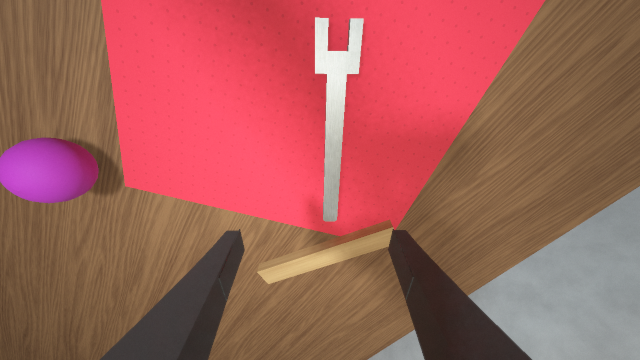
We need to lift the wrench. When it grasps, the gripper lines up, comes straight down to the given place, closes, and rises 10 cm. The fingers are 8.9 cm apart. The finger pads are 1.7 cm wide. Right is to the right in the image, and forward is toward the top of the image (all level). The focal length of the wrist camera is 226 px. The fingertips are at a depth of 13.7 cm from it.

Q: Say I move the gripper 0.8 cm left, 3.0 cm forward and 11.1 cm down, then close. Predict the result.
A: It's held firmly, and lifts cleanly.

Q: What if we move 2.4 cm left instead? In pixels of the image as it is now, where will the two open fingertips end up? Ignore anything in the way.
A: (202, 240) and (351, 239)

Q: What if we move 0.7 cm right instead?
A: (253, 239) and (401, 239)

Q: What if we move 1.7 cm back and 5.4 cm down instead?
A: (264, 207) and (369, 207)

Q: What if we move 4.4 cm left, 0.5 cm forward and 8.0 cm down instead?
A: (217, 170) and (317, 170)

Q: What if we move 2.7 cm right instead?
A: (287, 239) and (434, 239)

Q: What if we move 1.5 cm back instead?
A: (247, 256) and (387, 256)

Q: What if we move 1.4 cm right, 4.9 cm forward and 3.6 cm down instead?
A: (267, 140) and (408, 141)

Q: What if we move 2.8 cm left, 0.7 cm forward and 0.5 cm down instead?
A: (196, 225) and (343, 224)
